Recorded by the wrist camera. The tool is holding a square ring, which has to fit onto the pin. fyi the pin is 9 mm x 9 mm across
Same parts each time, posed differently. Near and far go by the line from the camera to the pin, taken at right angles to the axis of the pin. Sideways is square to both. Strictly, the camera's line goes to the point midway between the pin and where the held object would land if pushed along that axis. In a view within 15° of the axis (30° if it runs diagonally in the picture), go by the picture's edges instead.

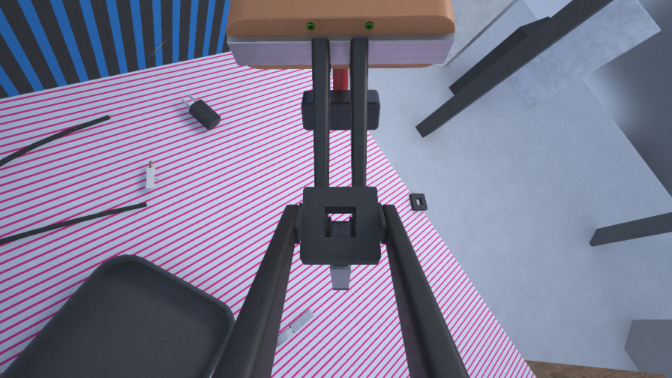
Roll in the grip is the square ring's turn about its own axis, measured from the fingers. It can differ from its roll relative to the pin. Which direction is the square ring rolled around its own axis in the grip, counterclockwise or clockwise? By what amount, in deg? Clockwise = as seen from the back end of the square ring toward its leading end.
0°

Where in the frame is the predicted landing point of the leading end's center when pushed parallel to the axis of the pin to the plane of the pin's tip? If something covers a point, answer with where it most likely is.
x=340, y=229

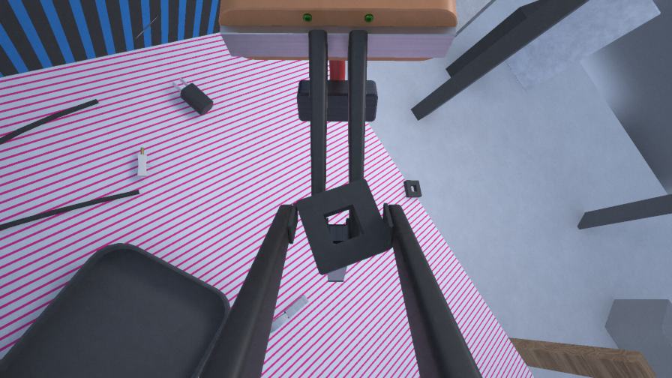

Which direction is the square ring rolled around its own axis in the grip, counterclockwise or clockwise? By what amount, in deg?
Counterclockwise, 20°

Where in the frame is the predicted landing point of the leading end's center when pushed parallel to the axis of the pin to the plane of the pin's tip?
x=342, y=228

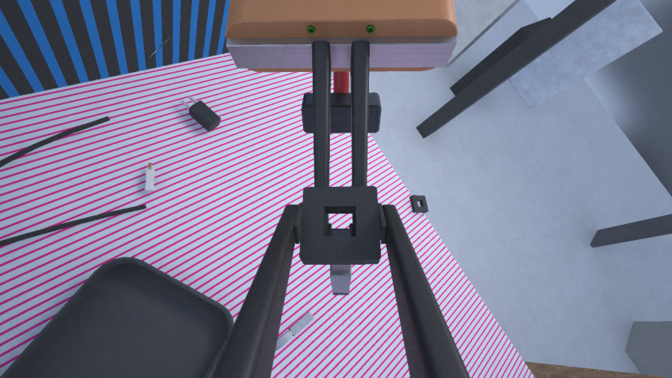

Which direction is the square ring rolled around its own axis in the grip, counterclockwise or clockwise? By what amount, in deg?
0°

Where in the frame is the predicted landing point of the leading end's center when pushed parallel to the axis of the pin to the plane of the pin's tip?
x=340, y=229

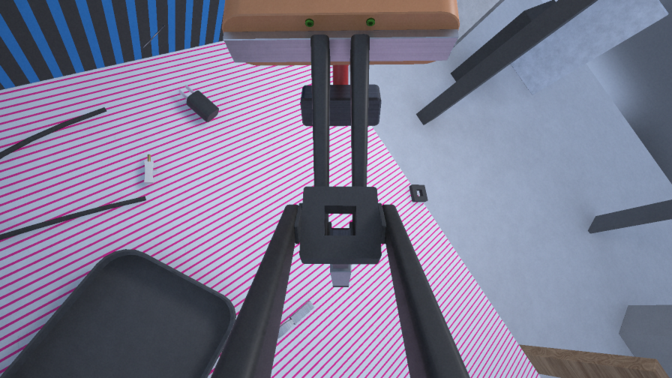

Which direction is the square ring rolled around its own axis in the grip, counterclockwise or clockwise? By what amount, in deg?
0°

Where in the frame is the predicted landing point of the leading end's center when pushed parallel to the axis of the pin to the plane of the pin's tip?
x=340, y=229

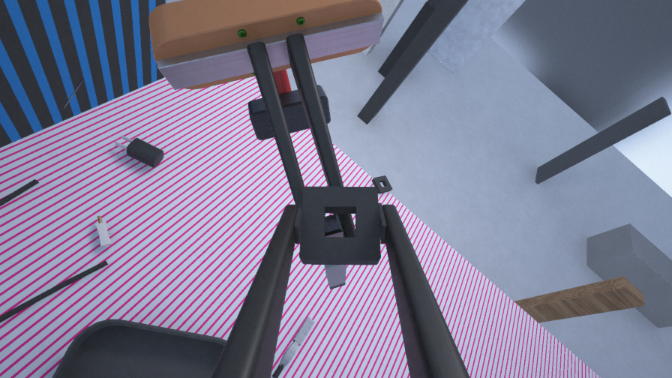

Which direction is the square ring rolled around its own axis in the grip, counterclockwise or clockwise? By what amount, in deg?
0°

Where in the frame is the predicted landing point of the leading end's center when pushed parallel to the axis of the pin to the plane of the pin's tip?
x=340, y=228

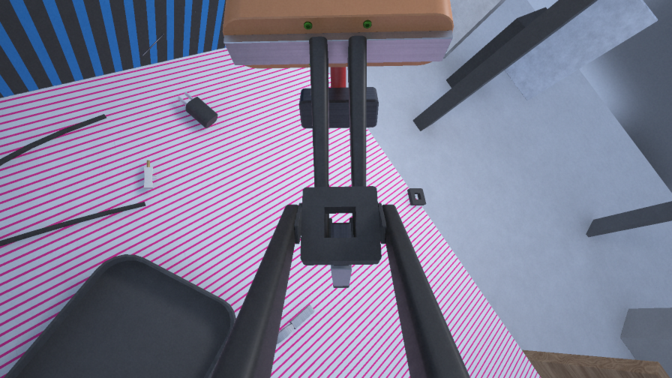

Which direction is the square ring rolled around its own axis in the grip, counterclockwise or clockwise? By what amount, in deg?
Counterclockwise, 1°

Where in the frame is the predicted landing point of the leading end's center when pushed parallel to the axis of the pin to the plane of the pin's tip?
x=340, y=229

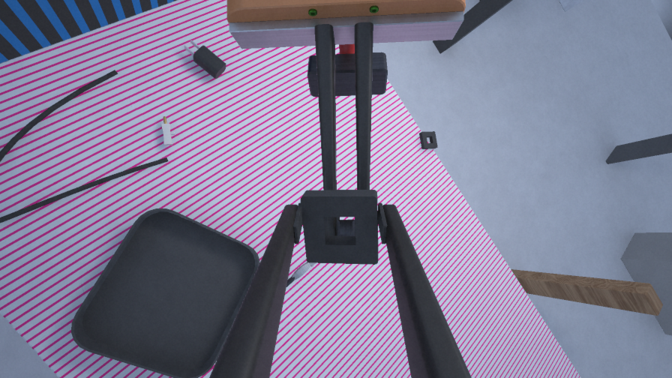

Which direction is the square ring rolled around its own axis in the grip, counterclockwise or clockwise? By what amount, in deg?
Counterclockwise, 3°

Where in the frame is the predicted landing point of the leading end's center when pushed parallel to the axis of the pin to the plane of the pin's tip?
x=343, y=226

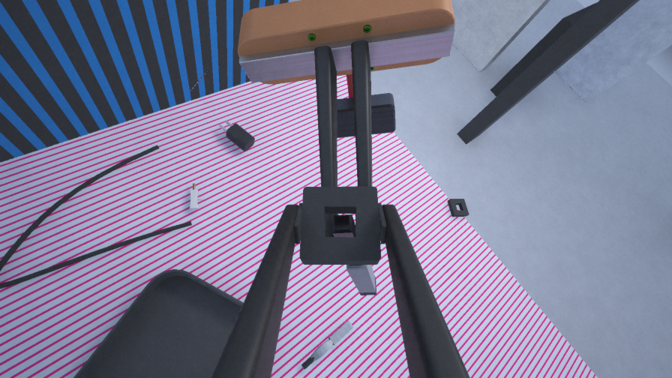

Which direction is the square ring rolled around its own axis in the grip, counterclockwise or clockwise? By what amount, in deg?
0°

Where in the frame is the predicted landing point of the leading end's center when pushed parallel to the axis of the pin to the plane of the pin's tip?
x=341, y=230
